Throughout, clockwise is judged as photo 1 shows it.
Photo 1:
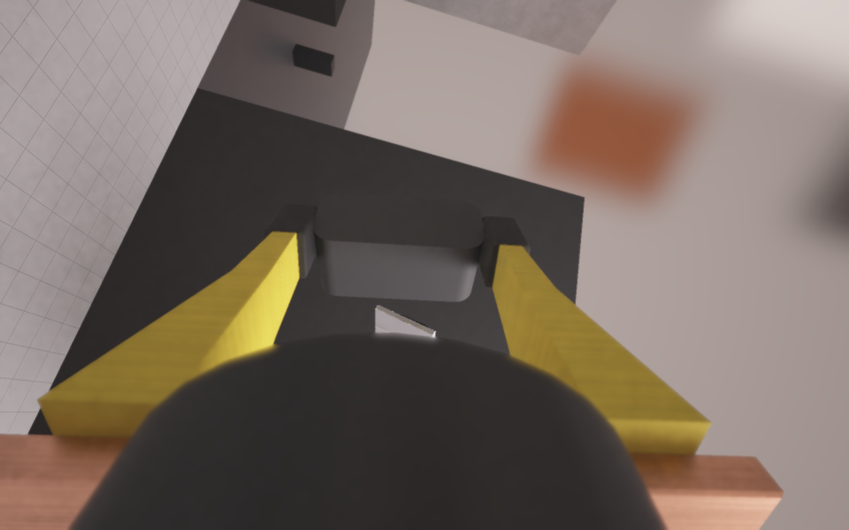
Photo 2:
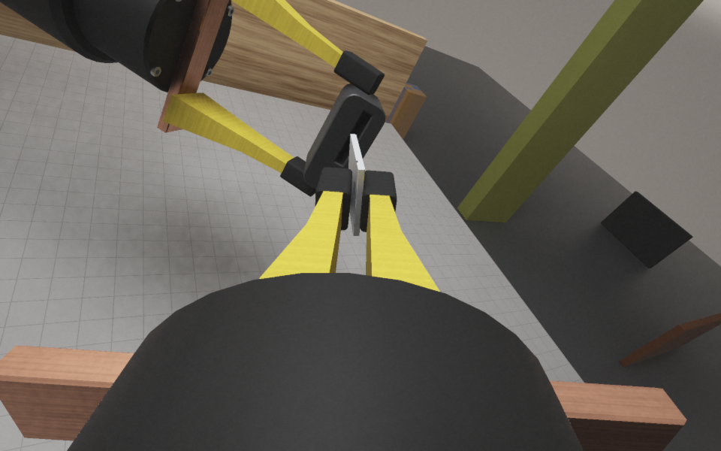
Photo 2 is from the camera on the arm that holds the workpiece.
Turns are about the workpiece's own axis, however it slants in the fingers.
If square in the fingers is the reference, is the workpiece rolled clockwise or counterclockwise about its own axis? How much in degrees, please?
0°
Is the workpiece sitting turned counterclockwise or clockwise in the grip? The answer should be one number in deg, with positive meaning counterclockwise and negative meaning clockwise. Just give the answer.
0
